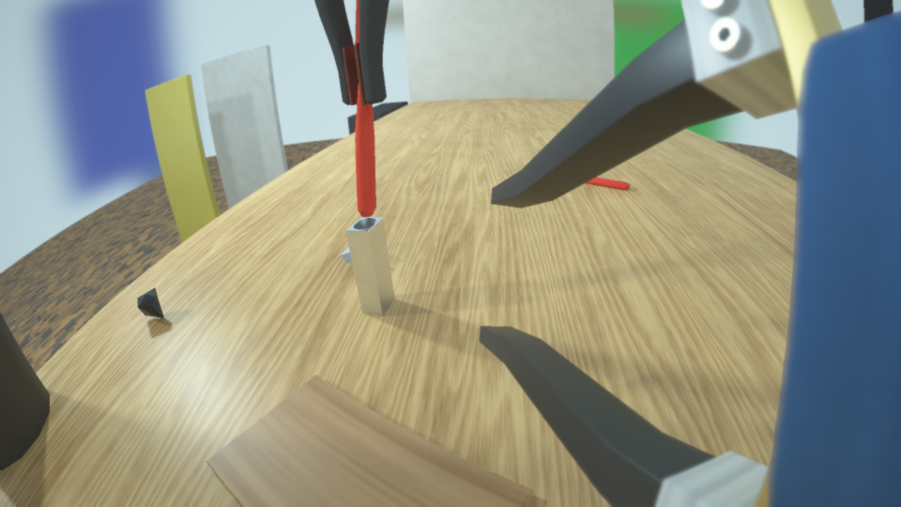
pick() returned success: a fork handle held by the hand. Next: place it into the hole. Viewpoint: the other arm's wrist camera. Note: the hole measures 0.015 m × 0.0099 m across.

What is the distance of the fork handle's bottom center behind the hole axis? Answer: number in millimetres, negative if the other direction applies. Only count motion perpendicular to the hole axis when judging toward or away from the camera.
3.6
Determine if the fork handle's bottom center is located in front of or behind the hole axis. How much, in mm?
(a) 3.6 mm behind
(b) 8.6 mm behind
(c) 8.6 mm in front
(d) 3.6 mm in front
a
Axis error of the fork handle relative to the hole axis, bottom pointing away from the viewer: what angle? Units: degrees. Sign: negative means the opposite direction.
-5
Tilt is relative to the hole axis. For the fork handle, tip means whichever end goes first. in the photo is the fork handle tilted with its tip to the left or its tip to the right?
left
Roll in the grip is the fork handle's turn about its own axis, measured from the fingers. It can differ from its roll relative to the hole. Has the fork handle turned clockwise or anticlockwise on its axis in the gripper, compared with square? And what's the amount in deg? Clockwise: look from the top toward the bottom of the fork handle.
25° anticlockwise
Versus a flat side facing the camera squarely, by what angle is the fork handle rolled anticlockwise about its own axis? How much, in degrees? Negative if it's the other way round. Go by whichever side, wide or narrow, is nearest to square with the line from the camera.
-26
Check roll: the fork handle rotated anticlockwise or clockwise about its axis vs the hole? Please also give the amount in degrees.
2° anticlockwise
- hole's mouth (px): (364, 223)
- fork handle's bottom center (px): (367, 215)
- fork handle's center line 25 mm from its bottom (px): (365, 168)
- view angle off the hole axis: 68°
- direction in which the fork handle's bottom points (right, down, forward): [-0.02, 0.93, 0.37]
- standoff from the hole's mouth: 2.9 mm
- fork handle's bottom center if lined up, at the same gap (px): (363, 218)
